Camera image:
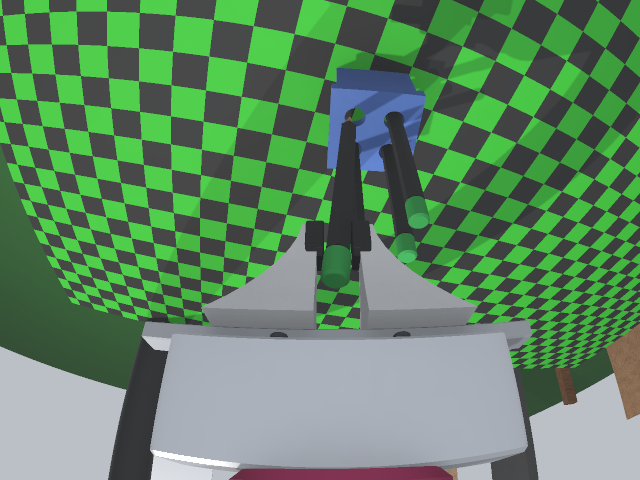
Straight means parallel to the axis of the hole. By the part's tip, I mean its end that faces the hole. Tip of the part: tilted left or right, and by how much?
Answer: Right by 3°
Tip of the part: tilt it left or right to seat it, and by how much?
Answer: Left by 3°
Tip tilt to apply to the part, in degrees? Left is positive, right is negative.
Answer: +3°
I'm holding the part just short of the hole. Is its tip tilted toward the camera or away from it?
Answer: Away from the camera.
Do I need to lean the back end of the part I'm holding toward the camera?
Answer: No.
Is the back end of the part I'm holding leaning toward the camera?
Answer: Yes.
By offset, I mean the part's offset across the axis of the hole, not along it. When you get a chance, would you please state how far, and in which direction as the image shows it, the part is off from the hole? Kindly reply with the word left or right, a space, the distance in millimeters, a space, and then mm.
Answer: left 3.5 mm
